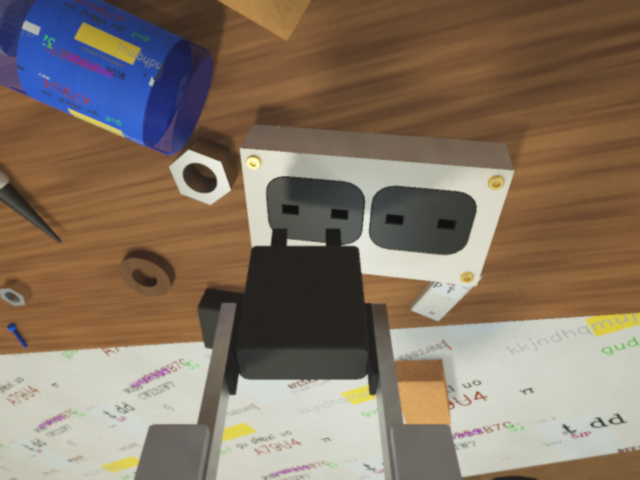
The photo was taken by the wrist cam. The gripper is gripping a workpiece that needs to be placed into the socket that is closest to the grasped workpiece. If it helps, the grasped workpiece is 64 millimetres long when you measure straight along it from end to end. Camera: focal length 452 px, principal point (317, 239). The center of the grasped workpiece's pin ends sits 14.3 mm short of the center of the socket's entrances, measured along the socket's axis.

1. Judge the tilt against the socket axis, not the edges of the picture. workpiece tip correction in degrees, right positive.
9
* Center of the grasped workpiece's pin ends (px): (306, 231)
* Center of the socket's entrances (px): (314, 212)
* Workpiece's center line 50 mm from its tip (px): (303, 328)
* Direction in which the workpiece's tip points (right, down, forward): [0.00, -0.66, 0.75]
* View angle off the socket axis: 38°
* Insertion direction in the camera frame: [0.16, -0.64, 0.75]
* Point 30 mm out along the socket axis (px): (302, 257)
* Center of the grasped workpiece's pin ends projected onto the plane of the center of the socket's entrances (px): (312, 211)
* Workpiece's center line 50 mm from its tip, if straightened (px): (280, 325)
